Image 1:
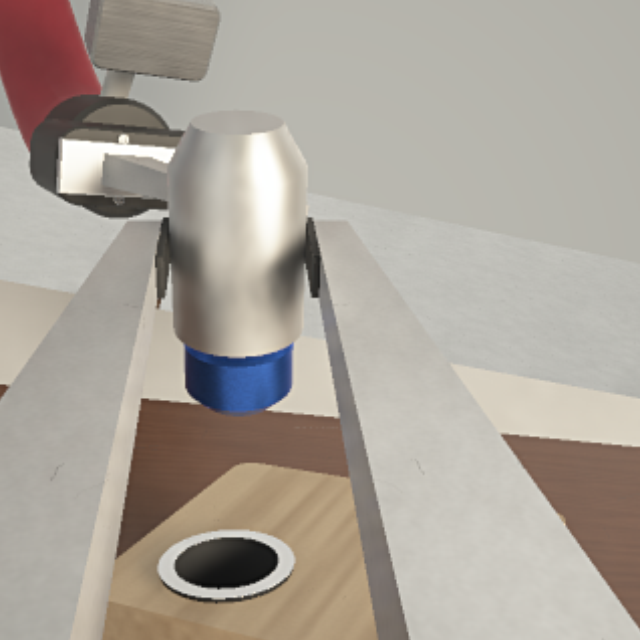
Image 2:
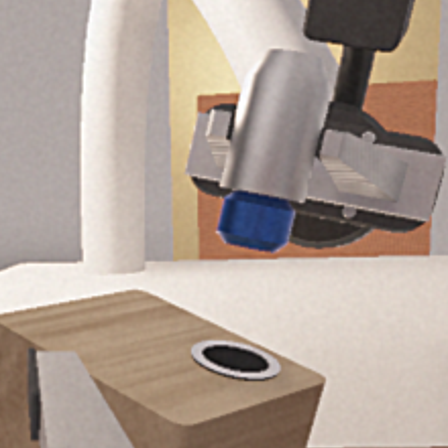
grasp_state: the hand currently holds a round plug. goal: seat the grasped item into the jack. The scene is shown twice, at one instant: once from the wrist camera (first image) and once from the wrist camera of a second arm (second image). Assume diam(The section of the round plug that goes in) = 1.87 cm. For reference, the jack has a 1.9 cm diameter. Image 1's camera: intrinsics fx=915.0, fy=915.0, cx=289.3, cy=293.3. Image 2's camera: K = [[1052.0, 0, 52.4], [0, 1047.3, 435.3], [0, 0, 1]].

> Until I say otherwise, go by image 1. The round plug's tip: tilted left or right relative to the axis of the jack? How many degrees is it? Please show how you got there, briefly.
Tip at [239, 395]
30 mm back along its center line: [238, 236]
If it were straight, that would be at [232, 225]
The difference has a component of 4.4 px right
At about 6.08 px/mm, that's 4.4 / 6.08 = 0.7 mm
Its tail end leans asin(0.7 / 30) = 1° that way, so its tip points left
So: 1° left

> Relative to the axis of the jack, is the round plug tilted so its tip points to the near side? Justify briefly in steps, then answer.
If it were straight, the round plug would be seen about 71° from end-on
It's seen about 58° from end-on
Its tail end leans 71 - 58 = 13° to the near side, so its tip points to the far side
So: No
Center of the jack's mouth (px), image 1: [226, 561]
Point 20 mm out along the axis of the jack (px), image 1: [222, 458]
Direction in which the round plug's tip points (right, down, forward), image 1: [-0.02, 0.90, 0.43]
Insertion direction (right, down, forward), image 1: [0.02, 0.98, 0.21]
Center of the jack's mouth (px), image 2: [235, 358]
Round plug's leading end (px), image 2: [249, 248]
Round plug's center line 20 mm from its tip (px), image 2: [267, 171]
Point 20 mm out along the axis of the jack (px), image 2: [252, 290]
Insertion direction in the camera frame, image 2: [-0.14, 0.88, 0.46]
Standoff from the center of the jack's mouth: 31.2 mm
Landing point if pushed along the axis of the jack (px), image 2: [223, 356]
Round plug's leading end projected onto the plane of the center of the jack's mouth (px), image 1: [245, 558]

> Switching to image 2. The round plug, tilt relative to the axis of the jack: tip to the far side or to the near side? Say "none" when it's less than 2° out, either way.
Near side

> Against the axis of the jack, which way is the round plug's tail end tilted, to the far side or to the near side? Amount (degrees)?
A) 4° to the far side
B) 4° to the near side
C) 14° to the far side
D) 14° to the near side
C
